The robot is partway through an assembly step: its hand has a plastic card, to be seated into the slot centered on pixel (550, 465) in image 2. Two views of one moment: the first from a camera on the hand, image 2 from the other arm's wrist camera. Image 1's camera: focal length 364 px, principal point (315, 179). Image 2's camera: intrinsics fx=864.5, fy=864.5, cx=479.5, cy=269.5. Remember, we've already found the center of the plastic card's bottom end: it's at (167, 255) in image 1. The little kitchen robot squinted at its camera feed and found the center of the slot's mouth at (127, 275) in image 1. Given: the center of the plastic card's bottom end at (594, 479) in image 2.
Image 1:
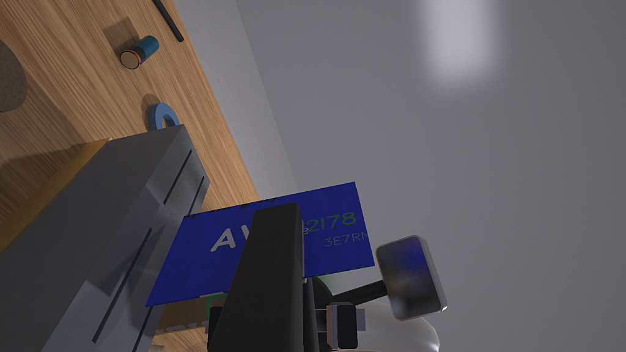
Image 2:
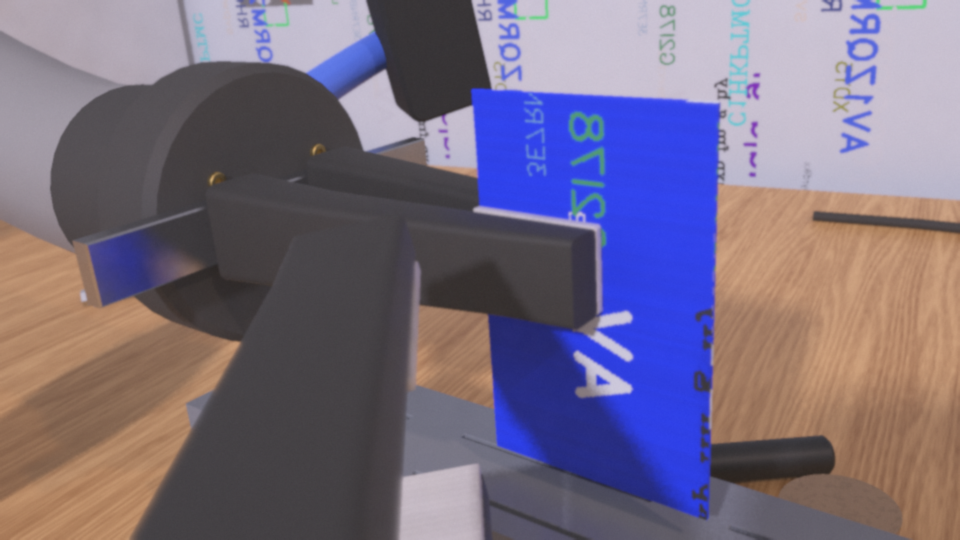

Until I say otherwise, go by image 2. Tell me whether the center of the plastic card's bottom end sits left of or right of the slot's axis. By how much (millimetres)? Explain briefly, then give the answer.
Leading end at (594, 479), slot at (550, 465)
Gap along the axis ≈ 6.8 mm
Pushed straight in, it lands at (595, 505)
Its miss has a component of 43.3 px right
Scale that way ≈ 4.25 px/mm
Offset = 43.3 / 4.25 = 10.2 mm
Final answer: Right, 10.2 mm

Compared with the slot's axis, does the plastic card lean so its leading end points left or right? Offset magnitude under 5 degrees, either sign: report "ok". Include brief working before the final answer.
Leading end at (594, 479)
50 mm back along its center line: (588, 271)
If it were straight, that would be at (588, 271)
The difference has a component of 0.0 px right
At about 4.93 px/mm, that's 0.0 / 4.93 = 0.0 mm
Its back end leans asin(0.0 / 50) = 0° that way
Final answer: ok

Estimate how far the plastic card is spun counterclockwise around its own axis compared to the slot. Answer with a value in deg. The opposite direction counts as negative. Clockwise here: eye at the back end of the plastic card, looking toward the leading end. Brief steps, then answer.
Across its leading end, its midline runs from (502, 447) to (701, 517)
Matched to the slot, that would run from (501, 448) to (702, 516)
So it's rolled about 1° clockwise
Final answer: -1

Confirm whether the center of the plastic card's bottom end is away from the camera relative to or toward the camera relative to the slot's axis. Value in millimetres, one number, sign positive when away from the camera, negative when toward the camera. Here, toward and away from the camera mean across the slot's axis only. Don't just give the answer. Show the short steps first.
Image 2: leading end at (594, 479), slot at (550, 465)
Image 1: leading end at (167, 255), slot at (127, 275)
Let g be the gap along the axis, d the offset away from image 2's camera, and s the offset to the right in image 2
s ≈ 10.2 mm
In image 2 it looks -3.5 mm out along the axis: 0.84 g + 0.55 d - 0.02 s = -3.5
In image 1 it looks 16.0 mm out along the axis: 0.83 g - 0.53 d + 0.15 s = 16.0
Solving: g = 6.9 mm, d = -16.5 mm
Final answer: -16.5
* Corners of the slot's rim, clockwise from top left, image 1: (150, 228), (151, 231), (96, 341), (93, 338)
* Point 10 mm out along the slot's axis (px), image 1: (152, 271)
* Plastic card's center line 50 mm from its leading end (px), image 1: (279, 233)
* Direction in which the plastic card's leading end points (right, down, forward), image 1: [-0.98, 0.20, 0.08]
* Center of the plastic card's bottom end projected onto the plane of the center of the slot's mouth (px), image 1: (152, 258)

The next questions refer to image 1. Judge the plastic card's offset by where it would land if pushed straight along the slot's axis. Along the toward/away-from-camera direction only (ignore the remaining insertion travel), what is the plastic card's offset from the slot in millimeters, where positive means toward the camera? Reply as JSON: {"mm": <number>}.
{"mm": -18.6}

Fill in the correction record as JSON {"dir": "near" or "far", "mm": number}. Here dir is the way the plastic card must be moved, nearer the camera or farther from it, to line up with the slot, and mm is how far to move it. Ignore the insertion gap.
{"dir": "near", "mm": 18.6}
